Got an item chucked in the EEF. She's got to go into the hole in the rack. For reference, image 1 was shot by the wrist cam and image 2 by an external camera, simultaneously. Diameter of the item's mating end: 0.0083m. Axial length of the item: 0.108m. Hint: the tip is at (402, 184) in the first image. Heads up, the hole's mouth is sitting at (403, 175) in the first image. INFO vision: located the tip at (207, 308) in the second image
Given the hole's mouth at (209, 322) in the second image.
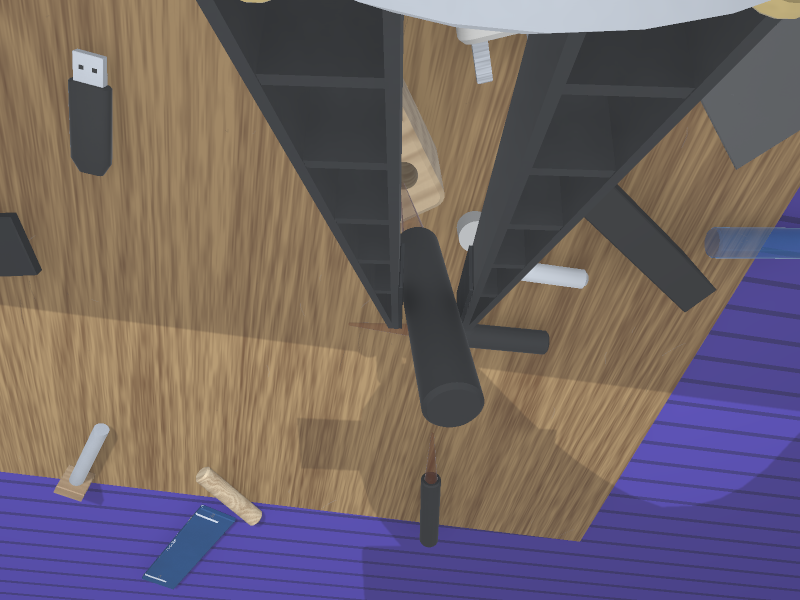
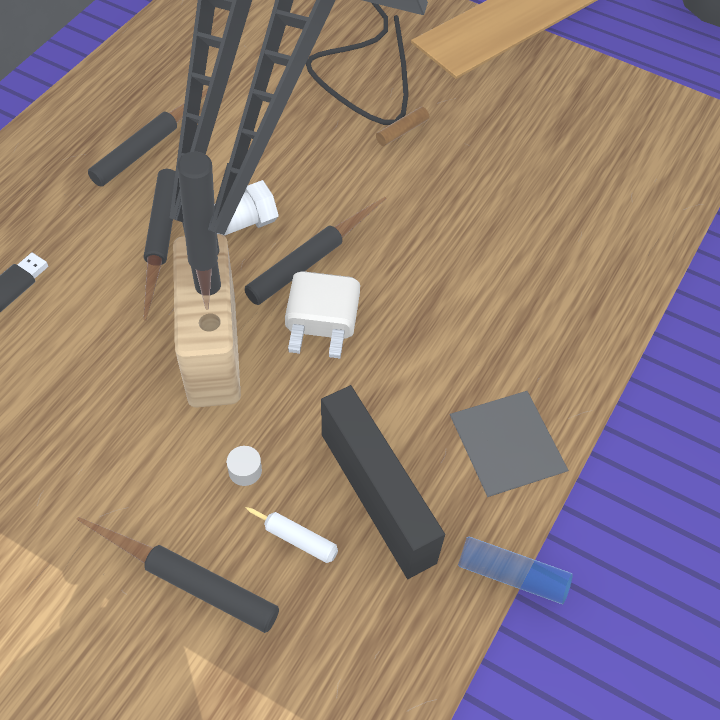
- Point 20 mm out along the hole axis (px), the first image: (404, 197)
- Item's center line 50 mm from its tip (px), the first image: (419, 259)
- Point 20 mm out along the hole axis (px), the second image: (205, 298)
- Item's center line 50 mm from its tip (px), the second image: (202, 249)
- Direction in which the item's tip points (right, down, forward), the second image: [-0.10, 0.48, 0.87]
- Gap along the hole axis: 10.4 mm
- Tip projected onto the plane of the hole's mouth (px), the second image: (209, 320)
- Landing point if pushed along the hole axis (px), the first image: (402, 173)

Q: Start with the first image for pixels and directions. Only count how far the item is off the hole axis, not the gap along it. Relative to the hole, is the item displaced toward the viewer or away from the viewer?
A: Toward the viewer

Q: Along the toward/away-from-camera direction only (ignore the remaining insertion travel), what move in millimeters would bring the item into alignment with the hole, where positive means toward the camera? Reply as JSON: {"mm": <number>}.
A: {"mm": -0.9}

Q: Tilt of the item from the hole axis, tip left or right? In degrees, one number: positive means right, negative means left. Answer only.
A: -5

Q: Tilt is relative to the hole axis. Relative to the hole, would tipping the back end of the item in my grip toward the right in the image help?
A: No

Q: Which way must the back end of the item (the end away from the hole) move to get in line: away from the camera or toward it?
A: Toward it

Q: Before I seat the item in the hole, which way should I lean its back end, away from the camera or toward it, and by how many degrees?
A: Toward the camera, by 3 degrees.

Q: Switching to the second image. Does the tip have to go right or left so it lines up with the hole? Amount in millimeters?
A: 0.0 mm
